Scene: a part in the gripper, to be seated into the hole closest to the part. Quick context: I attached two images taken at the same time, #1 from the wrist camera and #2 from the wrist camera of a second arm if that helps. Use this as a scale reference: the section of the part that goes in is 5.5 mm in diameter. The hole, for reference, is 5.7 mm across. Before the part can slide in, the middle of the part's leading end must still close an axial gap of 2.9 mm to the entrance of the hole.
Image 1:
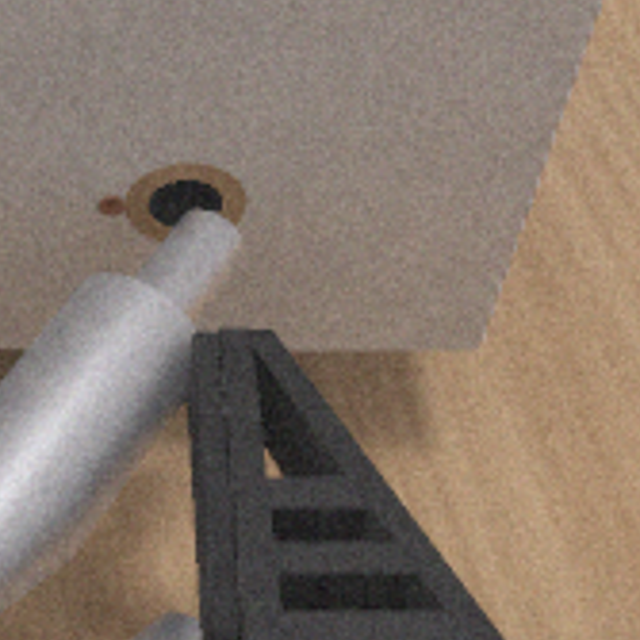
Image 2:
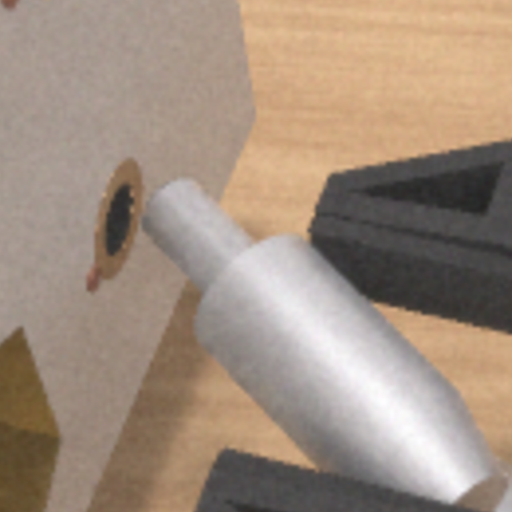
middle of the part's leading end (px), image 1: (218, 230)
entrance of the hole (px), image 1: (185, 204)
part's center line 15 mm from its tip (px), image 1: (112, 369)
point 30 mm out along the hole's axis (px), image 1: (208, 554)
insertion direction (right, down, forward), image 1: [0.00, -0.77, 0.63]
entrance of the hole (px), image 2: (118, 219)
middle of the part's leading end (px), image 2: (164, 201)
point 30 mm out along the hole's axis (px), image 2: (502, 307)
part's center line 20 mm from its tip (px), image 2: (330, 371)
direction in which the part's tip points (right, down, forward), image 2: [-0.65, -0.65, 0.39]
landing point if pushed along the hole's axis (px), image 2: (128, 192)
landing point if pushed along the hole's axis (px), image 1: (215, 201)
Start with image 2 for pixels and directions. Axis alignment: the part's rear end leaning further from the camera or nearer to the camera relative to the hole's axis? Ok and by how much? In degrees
19.1° nearer
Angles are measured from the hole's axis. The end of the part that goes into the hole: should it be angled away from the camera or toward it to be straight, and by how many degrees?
Toward the camera, 19.1°
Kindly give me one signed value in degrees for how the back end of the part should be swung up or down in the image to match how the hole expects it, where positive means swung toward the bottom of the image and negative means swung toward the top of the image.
-27.6°
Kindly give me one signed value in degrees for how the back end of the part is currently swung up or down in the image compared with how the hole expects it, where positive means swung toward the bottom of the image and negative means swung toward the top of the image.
+27.6°
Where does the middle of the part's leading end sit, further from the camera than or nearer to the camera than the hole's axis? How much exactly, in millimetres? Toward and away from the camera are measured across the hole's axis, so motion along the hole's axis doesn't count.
1.0 mm further
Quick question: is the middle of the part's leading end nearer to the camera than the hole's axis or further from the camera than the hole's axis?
further
